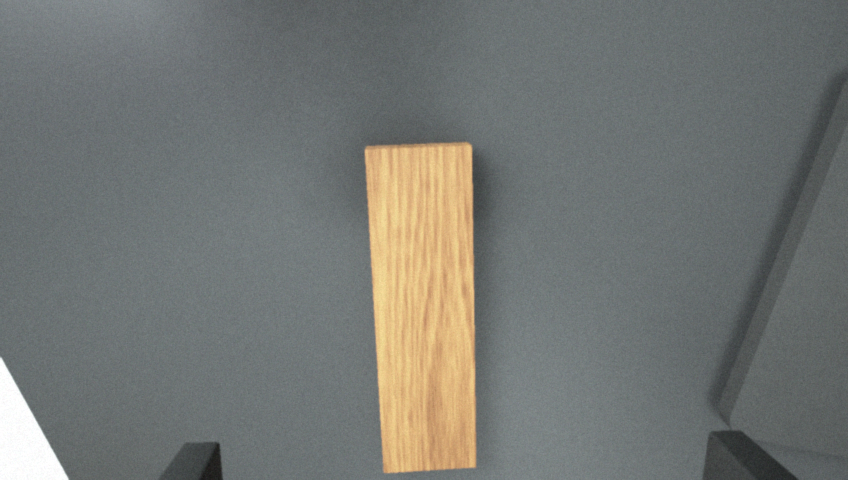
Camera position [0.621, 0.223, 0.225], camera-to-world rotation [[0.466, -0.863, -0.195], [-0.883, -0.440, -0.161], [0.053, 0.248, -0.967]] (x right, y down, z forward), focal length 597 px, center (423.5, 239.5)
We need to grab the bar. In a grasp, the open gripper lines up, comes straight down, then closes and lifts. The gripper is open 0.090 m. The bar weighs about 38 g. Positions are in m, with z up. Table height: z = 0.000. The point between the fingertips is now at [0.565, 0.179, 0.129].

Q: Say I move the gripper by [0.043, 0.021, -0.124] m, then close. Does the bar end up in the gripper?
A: Yes.

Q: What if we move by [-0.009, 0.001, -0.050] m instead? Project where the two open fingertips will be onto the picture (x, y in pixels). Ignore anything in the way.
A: [259, 385] and [591, 380]

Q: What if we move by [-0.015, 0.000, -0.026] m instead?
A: [226, 461] and [612, 452]
